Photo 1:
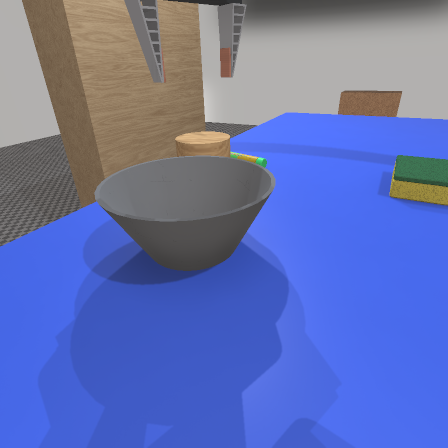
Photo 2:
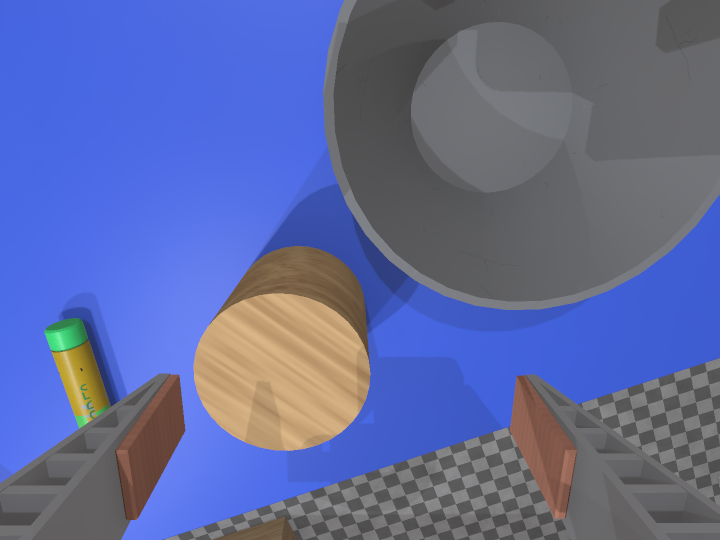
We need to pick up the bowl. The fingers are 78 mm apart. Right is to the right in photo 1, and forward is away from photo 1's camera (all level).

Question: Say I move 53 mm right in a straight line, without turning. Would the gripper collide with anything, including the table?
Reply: No
